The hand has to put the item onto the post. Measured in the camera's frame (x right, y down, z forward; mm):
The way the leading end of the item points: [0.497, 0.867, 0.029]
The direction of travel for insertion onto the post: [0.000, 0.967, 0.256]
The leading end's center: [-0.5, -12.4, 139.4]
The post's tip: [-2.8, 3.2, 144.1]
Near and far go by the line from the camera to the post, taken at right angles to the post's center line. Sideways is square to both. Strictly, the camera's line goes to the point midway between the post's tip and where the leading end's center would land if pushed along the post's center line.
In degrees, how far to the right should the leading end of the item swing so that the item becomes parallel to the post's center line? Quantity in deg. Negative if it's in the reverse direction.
-30
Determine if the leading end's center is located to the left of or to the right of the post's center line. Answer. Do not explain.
right
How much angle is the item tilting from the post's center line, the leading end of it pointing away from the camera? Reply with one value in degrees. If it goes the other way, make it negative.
-13
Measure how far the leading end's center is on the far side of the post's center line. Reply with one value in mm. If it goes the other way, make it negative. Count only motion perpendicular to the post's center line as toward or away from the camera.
-1
